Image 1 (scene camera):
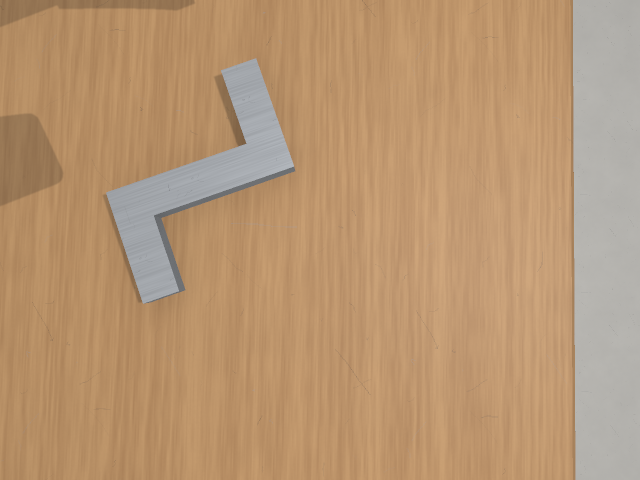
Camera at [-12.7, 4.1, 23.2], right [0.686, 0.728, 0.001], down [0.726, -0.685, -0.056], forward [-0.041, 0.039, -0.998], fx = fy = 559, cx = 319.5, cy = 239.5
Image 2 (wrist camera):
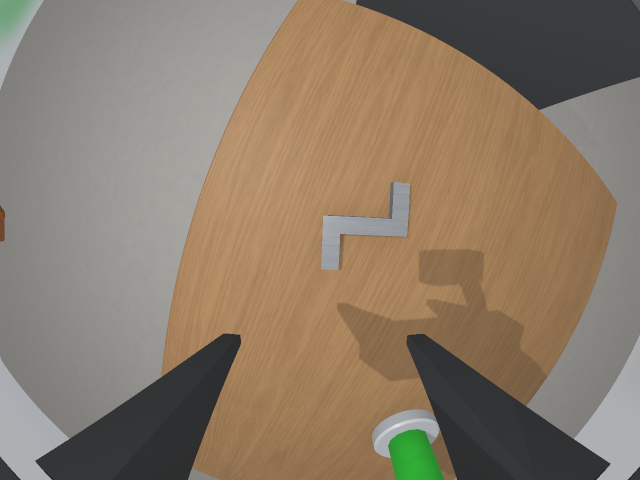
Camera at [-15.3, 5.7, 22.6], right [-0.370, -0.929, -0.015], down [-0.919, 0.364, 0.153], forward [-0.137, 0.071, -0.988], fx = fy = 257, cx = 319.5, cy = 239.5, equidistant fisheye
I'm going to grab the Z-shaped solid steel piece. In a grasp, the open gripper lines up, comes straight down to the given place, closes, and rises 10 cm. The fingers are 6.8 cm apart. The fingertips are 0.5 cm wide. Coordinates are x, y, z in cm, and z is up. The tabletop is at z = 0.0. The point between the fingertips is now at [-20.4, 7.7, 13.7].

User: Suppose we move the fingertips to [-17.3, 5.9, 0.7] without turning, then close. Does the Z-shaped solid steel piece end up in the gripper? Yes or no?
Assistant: No

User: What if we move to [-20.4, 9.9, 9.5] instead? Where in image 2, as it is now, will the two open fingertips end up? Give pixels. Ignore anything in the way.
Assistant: [230, 311] and [347, 315]

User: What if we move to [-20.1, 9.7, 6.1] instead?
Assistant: [246, 287] and [344, 288]
